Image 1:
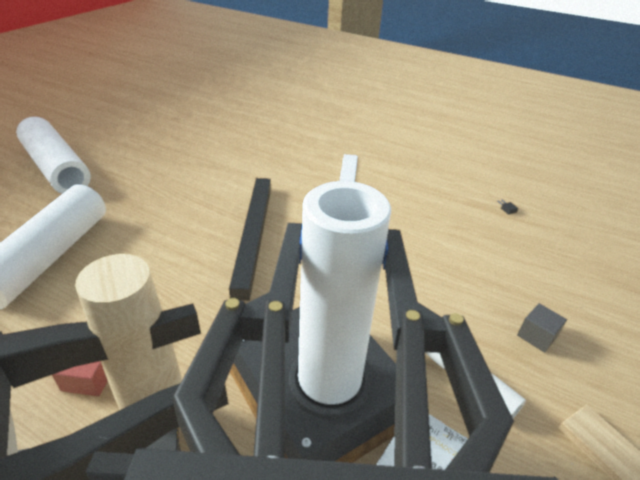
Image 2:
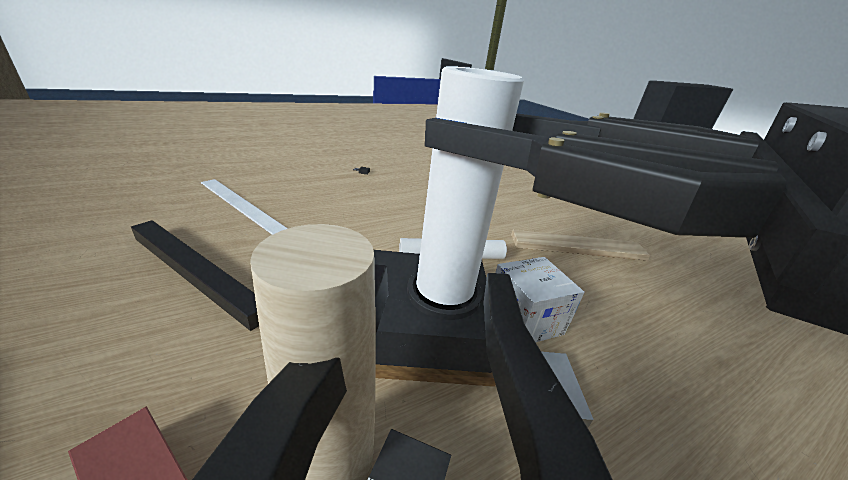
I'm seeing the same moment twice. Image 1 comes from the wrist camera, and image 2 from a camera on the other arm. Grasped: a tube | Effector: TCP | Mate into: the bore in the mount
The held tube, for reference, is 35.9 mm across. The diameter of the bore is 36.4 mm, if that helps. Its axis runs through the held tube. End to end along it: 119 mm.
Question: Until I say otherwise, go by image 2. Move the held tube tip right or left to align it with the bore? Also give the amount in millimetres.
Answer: 0.0 mm
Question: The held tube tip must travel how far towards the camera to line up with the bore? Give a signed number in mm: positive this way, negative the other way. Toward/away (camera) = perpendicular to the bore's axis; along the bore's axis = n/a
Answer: 0.0
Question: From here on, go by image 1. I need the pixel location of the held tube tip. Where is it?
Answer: [330, 375]
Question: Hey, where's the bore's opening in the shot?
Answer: [330, 377]
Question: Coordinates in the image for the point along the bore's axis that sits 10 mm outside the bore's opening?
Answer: [331, 366]
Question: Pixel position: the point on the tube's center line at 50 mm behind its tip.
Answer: [336, 316]
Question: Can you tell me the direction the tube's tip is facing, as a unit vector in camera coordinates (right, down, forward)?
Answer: [-0.05, 0.77, 0.63]
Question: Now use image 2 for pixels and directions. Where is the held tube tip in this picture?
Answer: [445, 284]
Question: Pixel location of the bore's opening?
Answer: [445, 287]
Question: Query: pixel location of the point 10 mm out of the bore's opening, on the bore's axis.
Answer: [447, 274]
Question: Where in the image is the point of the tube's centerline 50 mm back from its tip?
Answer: [458, 212]
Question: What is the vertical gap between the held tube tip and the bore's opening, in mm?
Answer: 1.8 mm
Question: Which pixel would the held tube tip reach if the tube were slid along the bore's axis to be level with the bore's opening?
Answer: [445, 287]
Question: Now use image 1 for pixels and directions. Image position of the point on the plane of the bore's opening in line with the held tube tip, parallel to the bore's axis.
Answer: [330, 377]
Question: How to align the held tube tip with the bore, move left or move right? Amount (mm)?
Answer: 0.0 mm
